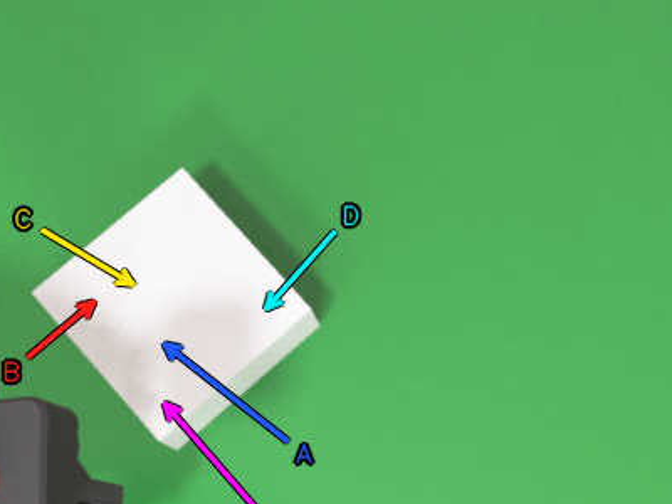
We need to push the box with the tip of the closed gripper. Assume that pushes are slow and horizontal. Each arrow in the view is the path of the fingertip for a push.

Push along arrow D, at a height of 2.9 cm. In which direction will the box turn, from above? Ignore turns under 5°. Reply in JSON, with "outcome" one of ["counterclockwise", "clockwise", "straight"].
{"outcome": "clockwise"}
